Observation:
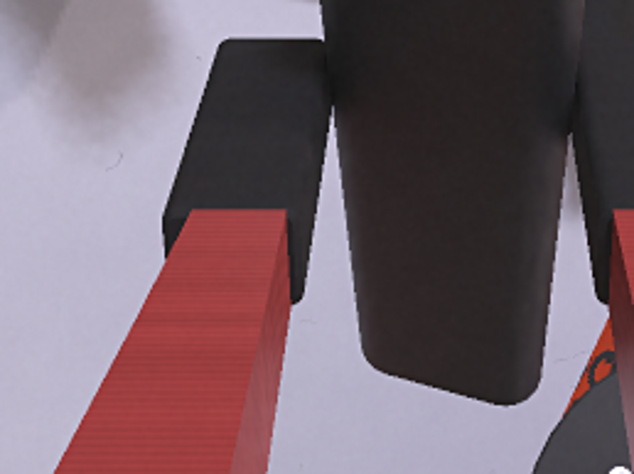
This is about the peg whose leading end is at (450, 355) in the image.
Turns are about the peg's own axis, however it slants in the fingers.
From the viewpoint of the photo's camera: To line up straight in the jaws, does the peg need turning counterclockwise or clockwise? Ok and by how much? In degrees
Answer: Counterclockwise, 17°
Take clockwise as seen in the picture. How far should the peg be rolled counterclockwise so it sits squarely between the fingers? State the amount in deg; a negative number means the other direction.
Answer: +17
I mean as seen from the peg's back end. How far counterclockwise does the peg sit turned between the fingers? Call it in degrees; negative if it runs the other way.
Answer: -17
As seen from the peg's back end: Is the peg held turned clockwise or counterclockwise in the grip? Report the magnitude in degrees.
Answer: Clockwise, 17°
